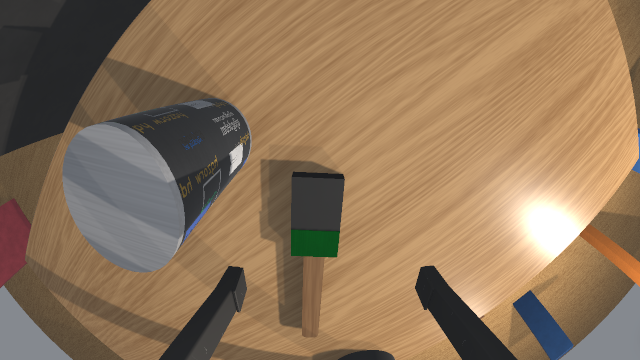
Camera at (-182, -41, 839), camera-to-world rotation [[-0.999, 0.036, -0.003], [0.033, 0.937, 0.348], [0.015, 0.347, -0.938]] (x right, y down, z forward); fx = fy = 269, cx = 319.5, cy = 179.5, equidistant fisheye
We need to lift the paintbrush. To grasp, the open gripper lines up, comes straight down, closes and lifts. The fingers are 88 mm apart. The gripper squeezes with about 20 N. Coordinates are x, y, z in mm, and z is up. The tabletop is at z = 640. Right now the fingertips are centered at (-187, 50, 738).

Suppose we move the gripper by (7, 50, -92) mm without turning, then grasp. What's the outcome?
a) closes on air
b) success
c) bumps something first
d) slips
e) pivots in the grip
b

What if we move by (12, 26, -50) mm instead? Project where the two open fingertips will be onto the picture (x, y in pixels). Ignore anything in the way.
(251, 259) and (374, 260)

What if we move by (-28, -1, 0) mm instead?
(301, 277) and (464, 268)

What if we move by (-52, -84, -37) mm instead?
(342, 92) and (488, 106)

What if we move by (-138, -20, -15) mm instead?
(492, 216) and (574, 209)

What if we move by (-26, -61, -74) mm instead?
(298, 127) and (425, 132)

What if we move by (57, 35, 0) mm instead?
(172, 313) and (311, 327)

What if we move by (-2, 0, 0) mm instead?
(250, 278) and (421, 276)
